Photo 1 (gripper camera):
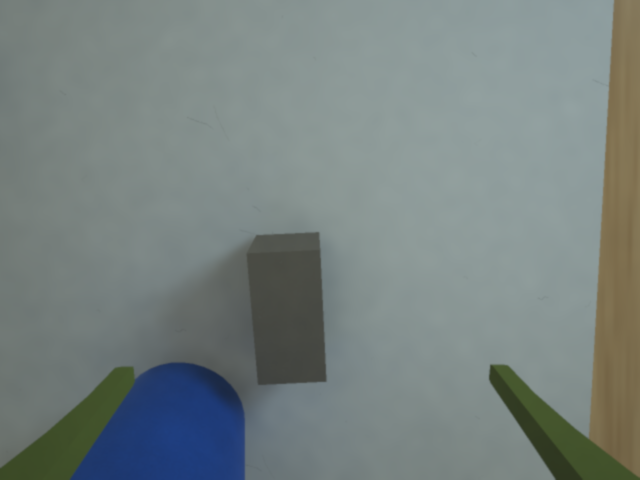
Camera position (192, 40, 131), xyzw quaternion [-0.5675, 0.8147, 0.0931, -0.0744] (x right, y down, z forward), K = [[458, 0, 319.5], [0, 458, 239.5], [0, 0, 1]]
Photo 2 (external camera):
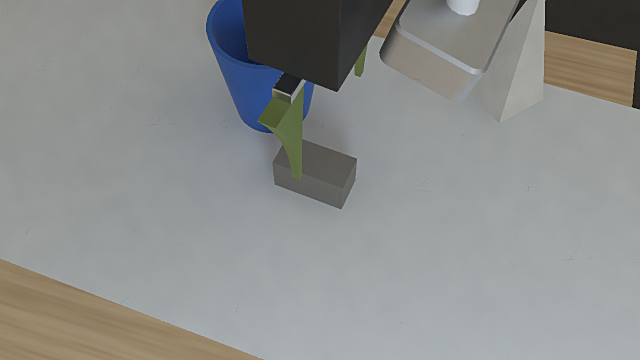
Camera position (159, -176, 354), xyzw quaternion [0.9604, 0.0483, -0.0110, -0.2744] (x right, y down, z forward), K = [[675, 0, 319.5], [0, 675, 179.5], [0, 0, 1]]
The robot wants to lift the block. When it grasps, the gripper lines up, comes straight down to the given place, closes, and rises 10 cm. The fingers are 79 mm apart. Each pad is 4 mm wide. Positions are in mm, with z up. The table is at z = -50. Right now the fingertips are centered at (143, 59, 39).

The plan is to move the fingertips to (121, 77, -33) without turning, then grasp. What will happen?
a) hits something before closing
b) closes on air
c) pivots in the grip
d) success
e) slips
d

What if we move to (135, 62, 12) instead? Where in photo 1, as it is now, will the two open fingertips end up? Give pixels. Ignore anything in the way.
(169, 352) and (448, 350)

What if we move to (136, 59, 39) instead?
(147, 399) and (497, 397)

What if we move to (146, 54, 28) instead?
(161, 335) and (486, 333)

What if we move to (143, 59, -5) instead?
(186, 301) and (438, 300)
